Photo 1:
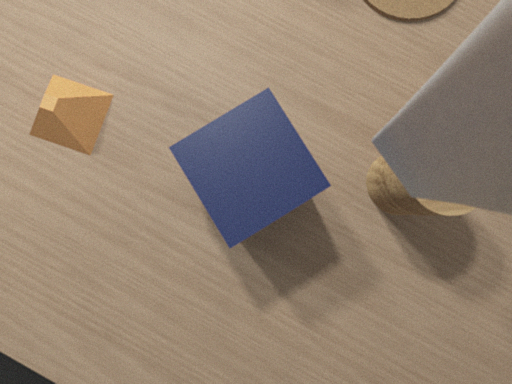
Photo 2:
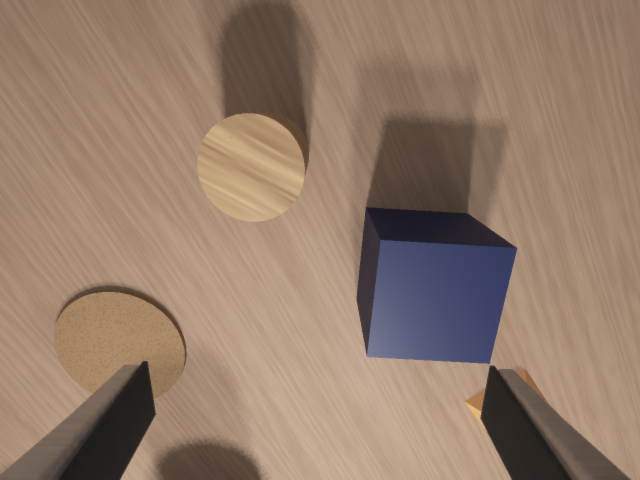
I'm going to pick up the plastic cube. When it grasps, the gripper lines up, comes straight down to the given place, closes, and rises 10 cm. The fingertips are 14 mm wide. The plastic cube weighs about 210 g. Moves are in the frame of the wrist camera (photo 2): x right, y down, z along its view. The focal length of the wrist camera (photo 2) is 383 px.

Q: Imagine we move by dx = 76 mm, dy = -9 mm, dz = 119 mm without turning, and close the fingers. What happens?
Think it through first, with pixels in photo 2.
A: Open fingertips: (397, 283) and (532, 285)
Their height above the table: 39 mm
Way in: a finger hits the plastic cube at (406, 289).
Answer: A finger hits the plastic cube on the way in.
